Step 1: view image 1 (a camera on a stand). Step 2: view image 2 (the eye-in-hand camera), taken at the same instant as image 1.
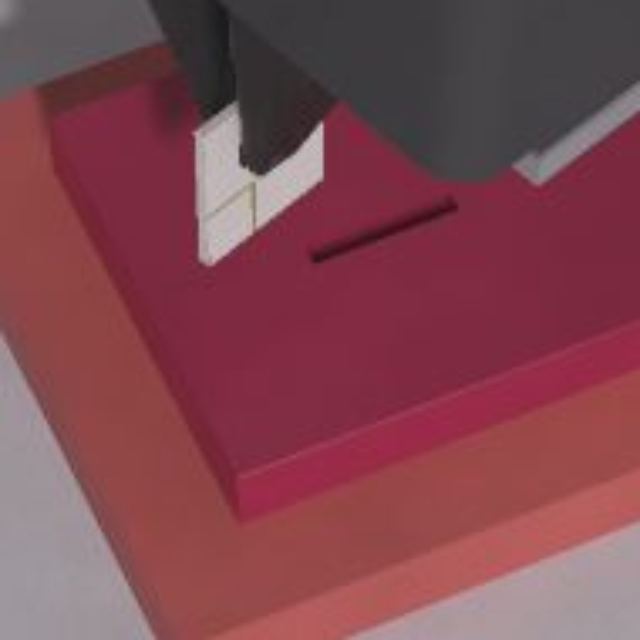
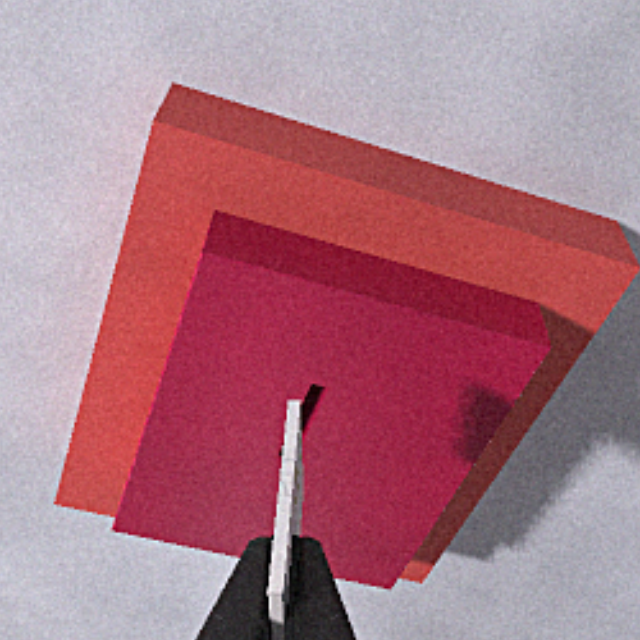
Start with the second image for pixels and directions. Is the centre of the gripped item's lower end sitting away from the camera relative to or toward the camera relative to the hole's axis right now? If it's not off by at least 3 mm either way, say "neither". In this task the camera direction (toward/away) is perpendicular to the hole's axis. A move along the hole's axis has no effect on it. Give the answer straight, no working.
toward

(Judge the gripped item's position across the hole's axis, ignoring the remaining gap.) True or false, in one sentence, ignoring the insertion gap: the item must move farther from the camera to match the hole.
True, it must move farther from the camera.

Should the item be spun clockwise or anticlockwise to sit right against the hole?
clockwise

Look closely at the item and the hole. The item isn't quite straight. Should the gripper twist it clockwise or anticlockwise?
clockwise

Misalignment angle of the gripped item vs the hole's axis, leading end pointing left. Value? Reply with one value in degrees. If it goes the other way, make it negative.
0
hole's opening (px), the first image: (381, 227)
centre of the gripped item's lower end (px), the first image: (261, 218)
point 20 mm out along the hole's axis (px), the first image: (384, 152)
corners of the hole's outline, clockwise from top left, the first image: (303, 246), (449, 191), (459, 209), (313, 264)
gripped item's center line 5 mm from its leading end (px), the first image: (261, 199)
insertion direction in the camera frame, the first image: [0.01, 0.44, 0.90]
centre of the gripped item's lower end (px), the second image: (296, 446)
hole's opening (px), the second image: (302, 423)
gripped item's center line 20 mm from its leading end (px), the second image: (286, 556)
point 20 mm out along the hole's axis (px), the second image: (295, 506)
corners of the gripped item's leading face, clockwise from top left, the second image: (288, 400), (300, 400), (303, 488), (292, 488)
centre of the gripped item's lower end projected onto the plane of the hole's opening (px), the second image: (305, 343)
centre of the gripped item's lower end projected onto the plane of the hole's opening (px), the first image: (263, 312)

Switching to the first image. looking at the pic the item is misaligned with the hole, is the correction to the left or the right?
to the right

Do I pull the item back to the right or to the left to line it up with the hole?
right
